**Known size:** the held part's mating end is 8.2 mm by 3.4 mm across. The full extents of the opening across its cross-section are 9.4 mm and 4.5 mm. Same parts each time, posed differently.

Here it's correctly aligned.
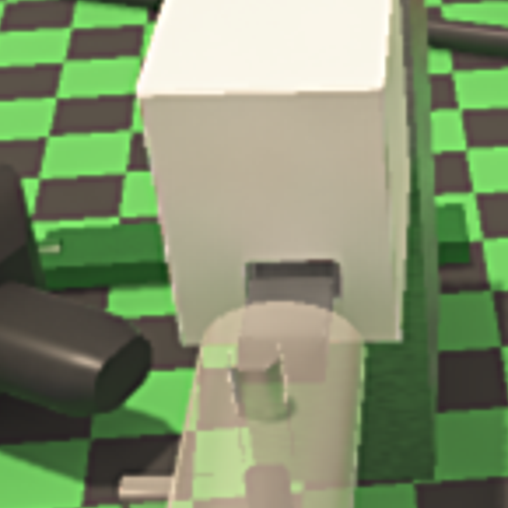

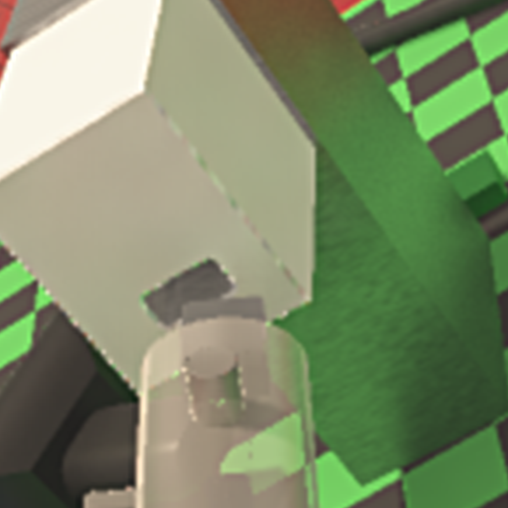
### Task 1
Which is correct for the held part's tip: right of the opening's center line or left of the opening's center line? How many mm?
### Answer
3.9 mm right
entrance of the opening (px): x=188, y=295
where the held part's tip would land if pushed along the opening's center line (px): x=228, y=273
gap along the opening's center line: 7.5 mm

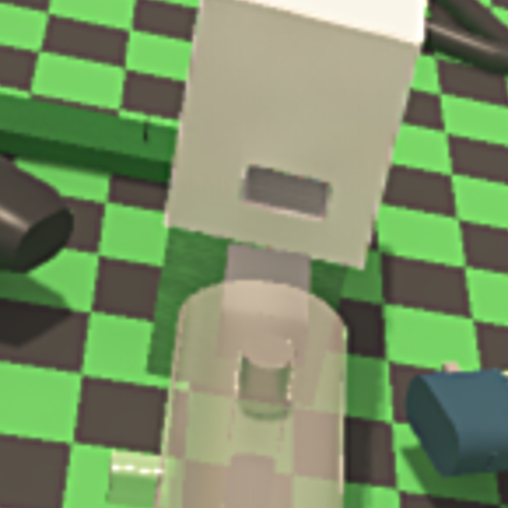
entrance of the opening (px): x=285, y=193
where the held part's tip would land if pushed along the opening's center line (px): x=286, y=154
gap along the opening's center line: 21.5 mm
